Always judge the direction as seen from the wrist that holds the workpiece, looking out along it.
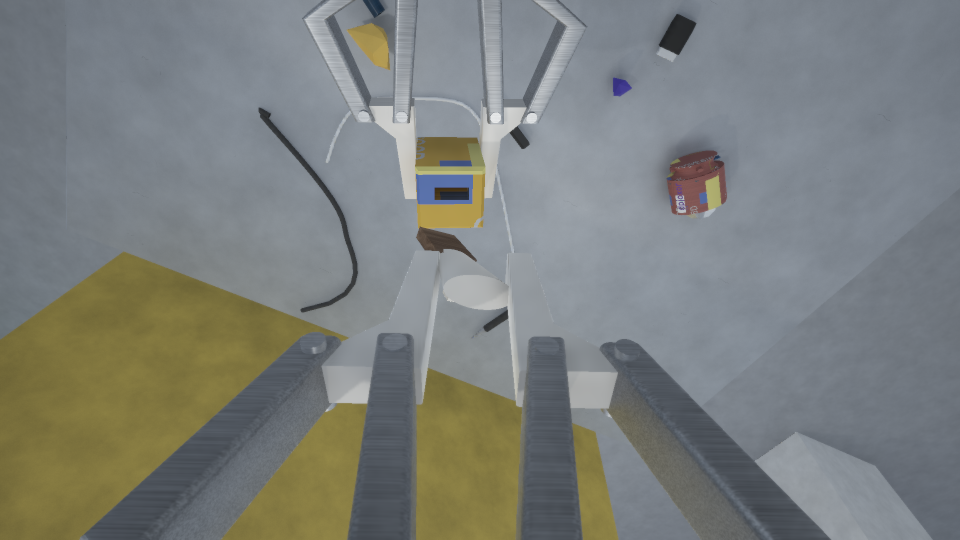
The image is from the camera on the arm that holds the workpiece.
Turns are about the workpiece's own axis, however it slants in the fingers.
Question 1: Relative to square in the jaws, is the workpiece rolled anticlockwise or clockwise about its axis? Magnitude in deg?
Clockwise, 19 deg
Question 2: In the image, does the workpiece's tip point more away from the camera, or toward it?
Away
